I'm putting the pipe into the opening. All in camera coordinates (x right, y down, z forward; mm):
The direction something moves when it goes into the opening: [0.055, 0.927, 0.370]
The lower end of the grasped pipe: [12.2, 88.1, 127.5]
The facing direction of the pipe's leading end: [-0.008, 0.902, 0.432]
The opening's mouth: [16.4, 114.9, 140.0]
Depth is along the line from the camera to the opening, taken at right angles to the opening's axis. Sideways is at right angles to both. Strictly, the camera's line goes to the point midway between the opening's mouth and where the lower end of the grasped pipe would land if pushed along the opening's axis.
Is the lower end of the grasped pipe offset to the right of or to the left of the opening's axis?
left

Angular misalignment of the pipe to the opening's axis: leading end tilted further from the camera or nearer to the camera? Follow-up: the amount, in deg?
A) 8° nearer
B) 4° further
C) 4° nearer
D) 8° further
B

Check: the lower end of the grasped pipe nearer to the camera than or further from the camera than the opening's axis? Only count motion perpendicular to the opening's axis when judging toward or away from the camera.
nearer

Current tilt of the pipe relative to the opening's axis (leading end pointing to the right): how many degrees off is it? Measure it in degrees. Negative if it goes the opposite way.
-4
